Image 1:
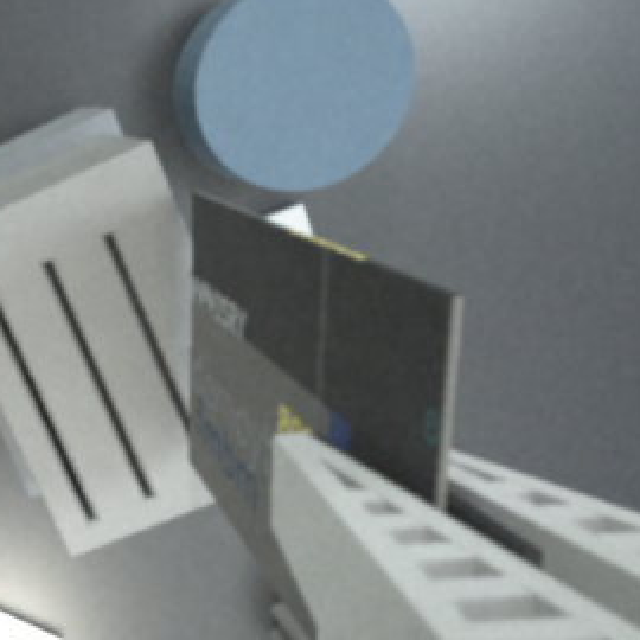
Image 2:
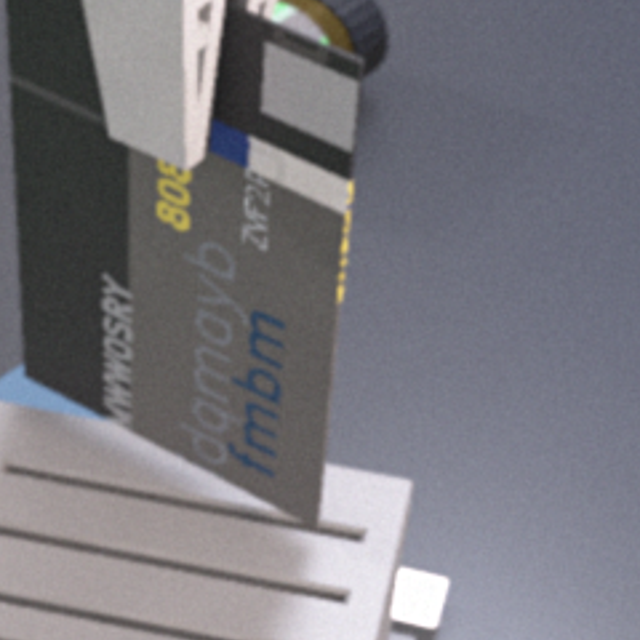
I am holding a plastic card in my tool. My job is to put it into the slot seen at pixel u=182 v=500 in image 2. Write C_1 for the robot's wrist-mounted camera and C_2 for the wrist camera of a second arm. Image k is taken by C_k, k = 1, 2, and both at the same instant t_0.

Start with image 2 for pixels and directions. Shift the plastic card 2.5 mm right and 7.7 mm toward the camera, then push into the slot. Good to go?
No. Tilt the plastic card's rear end 3° away from the camera, pivoting on its tip. Roll it 21° counterclockwise, as seen from its rear end. Then make that move, and push it straight in.
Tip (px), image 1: [192, 330]
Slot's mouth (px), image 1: [160, 359]
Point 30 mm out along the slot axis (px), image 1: [214, 411]
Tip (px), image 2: [168, 450]
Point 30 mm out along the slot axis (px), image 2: [190, 352]
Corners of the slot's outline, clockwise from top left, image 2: [11, 461], [358, 530], [356, 538], [7, 469]
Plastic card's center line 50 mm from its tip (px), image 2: [172, 200]
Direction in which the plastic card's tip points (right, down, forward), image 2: [-0.06, 0.67, 0.74]
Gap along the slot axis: 2.7 mm
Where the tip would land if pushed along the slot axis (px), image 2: [167, 462]
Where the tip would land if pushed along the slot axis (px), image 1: [188, 327]

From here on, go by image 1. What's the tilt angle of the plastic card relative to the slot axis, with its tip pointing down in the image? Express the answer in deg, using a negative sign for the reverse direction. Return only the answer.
-1
